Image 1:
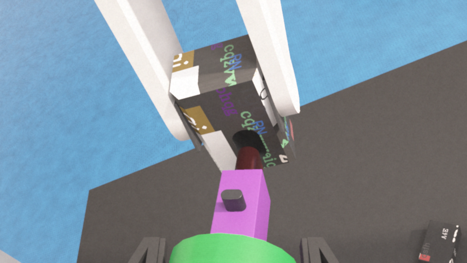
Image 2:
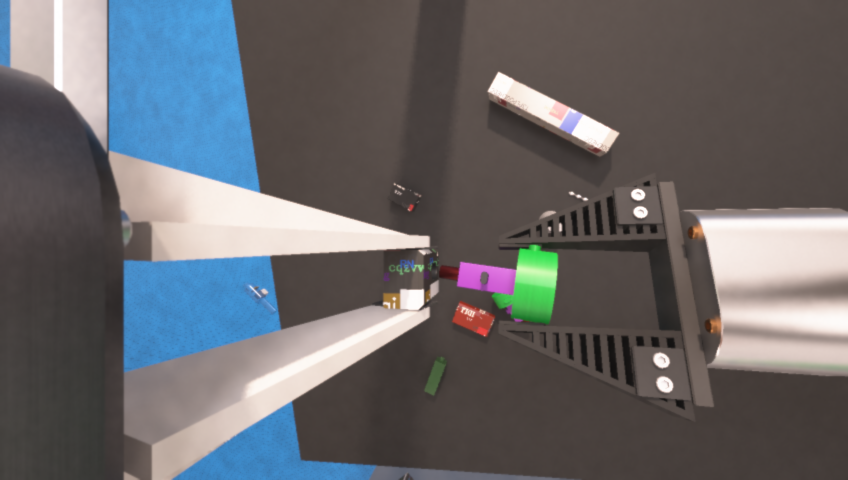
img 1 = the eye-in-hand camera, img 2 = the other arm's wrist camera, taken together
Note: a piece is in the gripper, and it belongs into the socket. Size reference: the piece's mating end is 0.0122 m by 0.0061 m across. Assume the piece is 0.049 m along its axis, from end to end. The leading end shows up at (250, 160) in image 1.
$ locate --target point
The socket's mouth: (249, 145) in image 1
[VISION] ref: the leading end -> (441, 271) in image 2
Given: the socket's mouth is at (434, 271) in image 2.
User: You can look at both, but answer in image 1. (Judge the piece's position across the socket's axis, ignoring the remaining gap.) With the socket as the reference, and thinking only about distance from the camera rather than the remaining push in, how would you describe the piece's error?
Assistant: Further from the camera than the target
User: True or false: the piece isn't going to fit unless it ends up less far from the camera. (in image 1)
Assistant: True
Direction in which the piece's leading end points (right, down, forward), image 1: [0.14, -0.73, 0.67]
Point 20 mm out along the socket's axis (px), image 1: (251, 205)
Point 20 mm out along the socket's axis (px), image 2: (477, 271)
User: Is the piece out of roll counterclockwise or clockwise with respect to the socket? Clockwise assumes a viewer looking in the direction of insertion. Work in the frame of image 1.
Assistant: Clockwise
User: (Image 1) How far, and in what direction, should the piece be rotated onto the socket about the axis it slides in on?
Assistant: 7 degrees counterclockwise
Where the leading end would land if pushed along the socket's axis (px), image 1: (250, 151)
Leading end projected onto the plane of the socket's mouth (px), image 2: (435, 271)
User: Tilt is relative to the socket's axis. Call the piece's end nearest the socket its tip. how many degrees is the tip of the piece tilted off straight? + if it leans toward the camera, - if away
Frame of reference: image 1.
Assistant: -2°
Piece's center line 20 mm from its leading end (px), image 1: (242, 219)
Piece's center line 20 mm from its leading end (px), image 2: (484, 278)
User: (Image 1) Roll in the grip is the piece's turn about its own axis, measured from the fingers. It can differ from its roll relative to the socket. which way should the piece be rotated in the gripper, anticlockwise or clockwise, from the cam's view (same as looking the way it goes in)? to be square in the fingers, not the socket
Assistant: clockwise
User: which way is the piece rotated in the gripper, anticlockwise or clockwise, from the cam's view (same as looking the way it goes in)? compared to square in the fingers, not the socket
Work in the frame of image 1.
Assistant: anticlockwise
